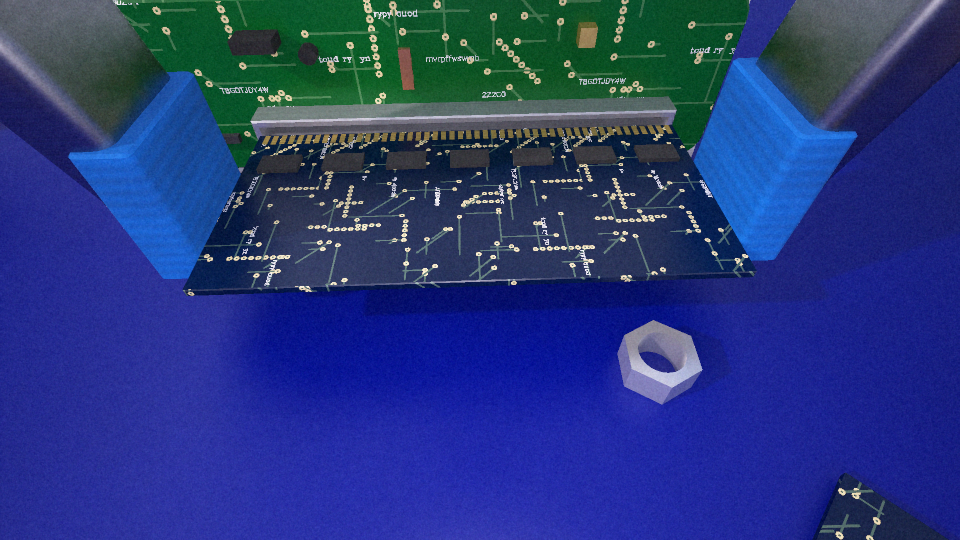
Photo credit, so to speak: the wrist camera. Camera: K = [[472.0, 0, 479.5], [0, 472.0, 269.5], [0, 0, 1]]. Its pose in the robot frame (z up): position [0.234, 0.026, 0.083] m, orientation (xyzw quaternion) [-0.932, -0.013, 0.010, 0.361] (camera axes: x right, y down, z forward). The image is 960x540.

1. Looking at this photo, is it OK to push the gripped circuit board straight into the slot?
Yes. It's lined up and straight, so push it straight in.

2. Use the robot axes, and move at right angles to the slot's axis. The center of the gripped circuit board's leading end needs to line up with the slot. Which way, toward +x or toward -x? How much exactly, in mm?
-x, 0.5 mm

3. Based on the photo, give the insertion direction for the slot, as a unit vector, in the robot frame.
[-0.07, 1.00, 0.00]

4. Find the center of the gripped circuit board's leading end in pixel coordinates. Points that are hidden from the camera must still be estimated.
(467, 132)

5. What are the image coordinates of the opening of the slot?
(465, 126)

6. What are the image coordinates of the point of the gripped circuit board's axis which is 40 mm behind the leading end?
(471, 249)

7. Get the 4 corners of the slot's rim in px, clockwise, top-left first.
(266, 127), (662, 117), (659, 126), (269, 136)

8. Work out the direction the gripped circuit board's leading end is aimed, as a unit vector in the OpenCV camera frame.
[-0.04, -0.74, 0.67]

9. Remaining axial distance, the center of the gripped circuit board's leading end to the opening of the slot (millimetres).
2.7 mm

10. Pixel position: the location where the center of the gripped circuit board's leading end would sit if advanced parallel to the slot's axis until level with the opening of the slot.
(467, 126)
